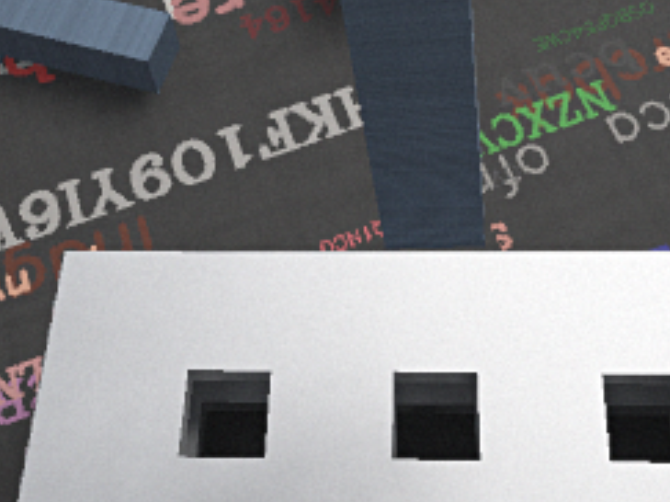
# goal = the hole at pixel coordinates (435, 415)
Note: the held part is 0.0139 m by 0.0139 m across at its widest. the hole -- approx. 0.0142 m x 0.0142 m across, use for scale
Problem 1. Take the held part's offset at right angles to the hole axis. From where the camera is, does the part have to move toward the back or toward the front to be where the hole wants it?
front
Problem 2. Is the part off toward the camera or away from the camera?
away from the camera
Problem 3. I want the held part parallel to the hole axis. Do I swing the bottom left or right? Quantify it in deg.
3° left
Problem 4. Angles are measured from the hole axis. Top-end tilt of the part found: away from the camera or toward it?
The top end is tilted 4° away from the camera.
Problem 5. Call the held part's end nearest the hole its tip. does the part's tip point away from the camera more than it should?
no
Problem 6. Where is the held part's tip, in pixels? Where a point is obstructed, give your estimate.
[434, 204]
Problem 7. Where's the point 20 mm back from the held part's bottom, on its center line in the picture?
[425, 123]
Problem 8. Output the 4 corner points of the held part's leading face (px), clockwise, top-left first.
[387, 164], [481, 161], [485, 246], [385, 249]
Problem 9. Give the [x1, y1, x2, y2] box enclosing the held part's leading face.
[385, 161, 485, 249]
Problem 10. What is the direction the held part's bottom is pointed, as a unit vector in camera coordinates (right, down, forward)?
[0.11, 0.68, 0.73]
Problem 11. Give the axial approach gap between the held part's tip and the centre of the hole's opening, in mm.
43.6
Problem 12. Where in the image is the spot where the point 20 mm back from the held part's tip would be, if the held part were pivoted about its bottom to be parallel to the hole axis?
[434, 133]
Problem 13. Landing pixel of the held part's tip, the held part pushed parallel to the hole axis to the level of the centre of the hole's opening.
[435, 322]
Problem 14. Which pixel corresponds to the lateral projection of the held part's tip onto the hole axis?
[435, 309]
